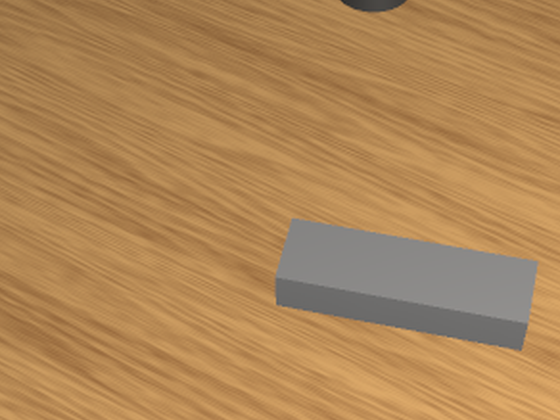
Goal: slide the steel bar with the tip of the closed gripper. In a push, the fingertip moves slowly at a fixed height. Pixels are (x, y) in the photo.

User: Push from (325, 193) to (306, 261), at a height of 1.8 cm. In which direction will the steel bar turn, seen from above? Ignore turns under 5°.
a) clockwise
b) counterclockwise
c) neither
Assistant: b
